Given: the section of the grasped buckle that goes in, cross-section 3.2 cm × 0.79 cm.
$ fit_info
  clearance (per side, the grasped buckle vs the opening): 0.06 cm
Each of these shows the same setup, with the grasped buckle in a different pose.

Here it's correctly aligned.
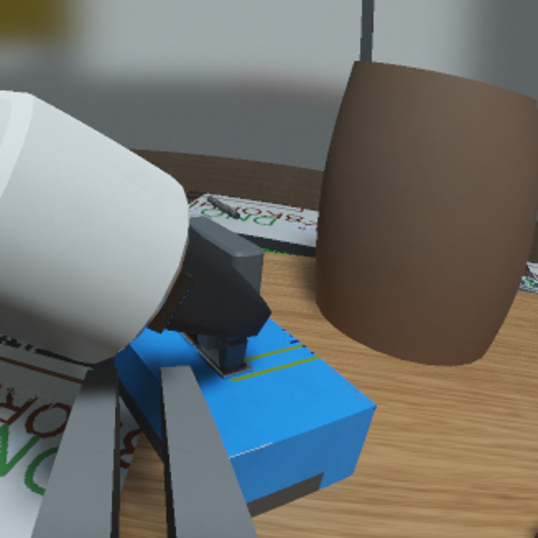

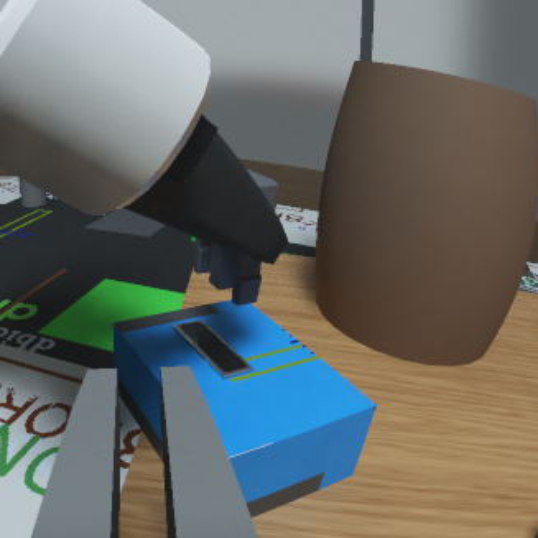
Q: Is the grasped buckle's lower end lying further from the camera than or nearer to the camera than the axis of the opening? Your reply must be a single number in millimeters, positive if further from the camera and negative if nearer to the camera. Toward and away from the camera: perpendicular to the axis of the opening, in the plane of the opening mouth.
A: 7.6
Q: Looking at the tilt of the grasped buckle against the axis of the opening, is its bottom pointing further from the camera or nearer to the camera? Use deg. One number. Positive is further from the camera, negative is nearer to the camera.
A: 0.9
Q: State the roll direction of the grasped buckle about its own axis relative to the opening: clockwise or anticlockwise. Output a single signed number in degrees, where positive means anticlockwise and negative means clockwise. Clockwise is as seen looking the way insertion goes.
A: 0.0
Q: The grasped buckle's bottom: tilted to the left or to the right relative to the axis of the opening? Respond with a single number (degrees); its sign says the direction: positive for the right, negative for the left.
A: -0.6
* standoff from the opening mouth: 19.0 mm

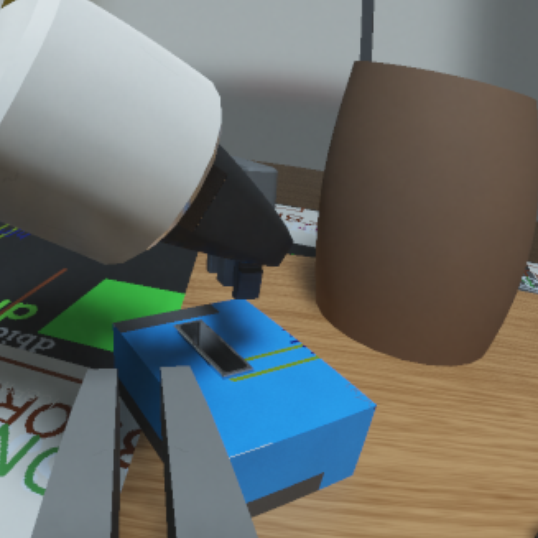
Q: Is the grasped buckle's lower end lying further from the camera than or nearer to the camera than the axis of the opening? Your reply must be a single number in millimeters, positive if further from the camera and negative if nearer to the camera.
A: 3.3
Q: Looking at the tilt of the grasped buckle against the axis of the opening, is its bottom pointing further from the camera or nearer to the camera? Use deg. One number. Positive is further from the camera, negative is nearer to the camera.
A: -5.3
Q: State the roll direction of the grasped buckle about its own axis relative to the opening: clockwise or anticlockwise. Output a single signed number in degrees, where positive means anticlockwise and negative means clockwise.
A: -12.1
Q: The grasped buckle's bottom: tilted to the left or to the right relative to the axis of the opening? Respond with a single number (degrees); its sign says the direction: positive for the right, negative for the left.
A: -0.3
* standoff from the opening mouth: 21.9 mm

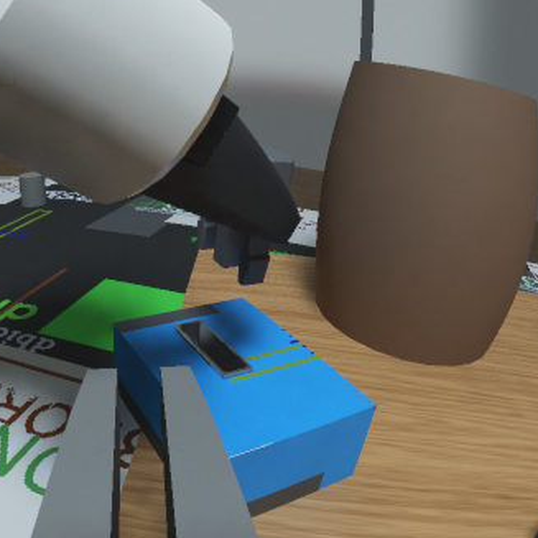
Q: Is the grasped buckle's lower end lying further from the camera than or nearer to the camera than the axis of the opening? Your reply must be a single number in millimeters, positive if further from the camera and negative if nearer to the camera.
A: 3.0
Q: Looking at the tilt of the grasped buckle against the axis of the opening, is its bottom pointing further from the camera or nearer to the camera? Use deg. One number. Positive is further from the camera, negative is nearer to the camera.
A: 3.3
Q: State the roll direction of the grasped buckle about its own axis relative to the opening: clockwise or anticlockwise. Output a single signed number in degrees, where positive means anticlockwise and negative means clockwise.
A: 0.7
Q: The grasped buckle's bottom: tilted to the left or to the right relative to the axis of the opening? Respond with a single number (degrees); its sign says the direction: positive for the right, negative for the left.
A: -4.2
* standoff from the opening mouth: 28.9 mm

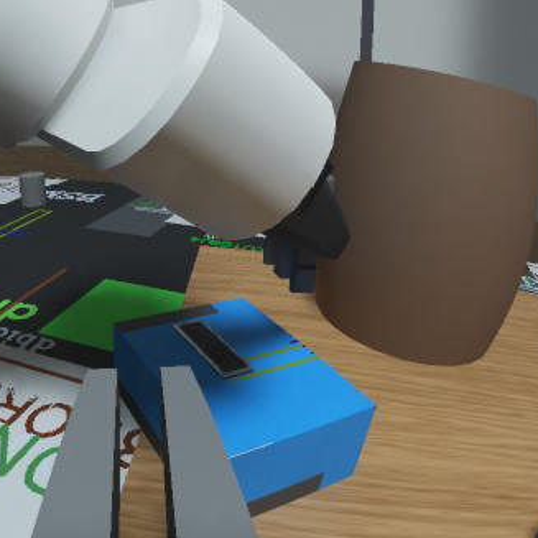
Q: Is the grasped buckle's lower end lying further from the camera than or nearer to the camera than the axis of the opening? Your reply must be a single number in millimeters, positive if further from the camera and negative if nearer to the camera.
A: 20.9
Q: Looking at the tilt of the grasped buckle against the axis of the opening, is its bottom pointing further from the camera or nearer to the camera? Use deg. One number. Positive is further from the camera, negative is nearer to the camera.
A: -1.4
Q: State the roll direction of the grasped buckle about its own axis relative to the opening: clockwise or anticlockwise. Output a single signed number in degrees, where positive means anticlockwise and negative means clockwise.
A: -15.1
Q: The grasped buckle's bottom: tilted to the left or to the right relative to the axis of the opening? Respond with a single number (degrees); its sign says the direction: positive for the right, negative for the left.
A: -0.2
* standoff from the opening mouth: 19.7 mm

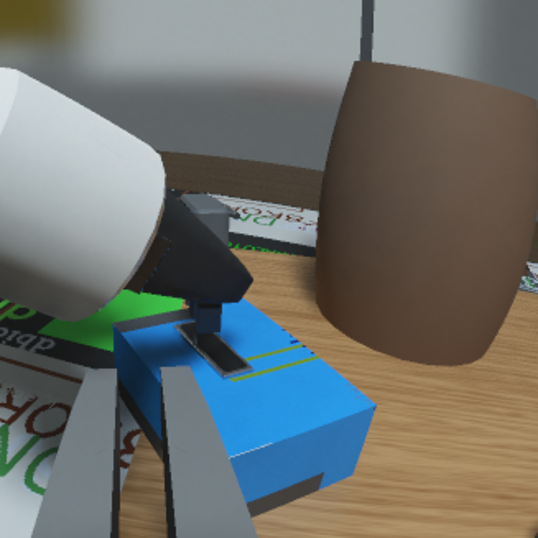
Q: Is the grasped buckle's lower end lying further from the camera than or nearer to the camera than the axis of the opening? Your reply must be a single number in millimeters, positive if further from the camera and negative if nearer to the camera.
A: 5.9
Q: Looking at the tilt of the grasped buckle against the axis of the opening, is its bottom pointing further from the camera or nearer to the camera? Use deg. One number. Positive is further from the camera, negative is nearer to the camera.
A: -6.3
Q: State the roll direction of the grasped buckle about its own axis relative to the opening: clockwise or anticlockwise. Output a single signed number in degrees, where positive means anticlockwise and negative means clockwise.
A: -20.1
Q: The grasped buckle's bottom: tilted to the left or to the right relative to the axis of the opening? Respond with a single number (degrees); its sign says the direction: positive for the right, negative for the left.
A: 2.6
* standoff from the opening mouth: 7.4 mm

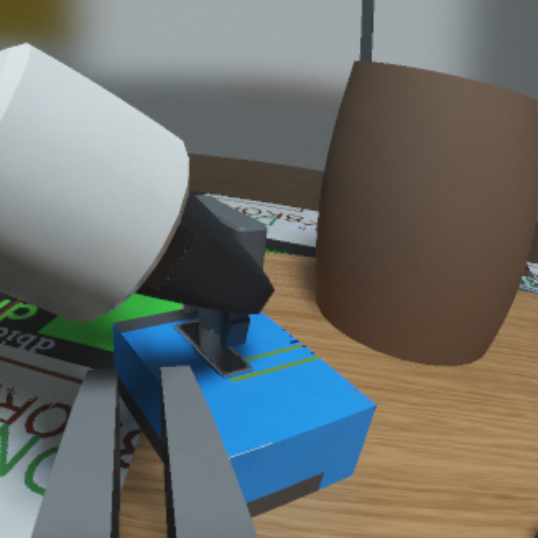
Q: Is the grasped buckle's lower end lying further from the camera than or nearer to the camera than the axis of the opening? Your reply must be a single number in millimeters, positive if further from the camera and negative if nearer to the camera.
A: -0.1
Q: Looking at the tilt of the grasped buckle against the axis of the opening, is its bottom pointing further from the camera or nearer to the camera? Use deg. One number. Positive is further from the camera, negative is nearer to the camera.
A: -0.2
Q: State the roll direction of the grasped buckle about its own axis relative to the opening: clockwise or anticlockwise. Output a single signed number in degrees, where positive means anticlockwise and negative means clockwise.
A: 0.0
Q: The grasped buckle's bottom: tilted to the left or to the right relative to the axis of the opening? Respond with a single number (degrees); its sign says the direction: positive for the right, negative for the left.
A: -0.6
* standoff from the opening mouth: 7.6 mm

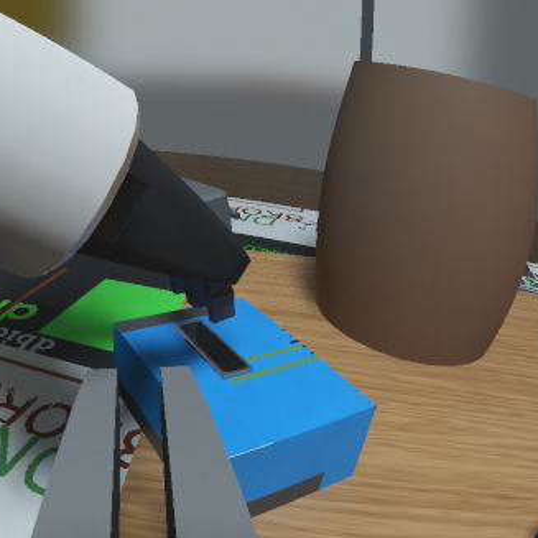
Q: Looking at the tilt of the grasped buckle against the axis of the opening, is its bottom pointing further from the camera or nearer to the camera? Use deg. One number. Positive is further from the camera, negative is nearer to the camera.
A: 2.2
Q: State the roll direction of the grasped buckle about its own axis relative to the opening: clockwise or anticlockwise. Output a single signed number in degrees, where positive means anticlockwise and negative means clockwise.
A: 0.0
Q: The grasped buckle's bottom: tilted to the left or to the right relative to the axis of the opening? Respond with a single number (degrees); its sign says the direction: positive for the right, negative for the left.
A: 10.9
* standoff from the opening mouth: 15.7 mm
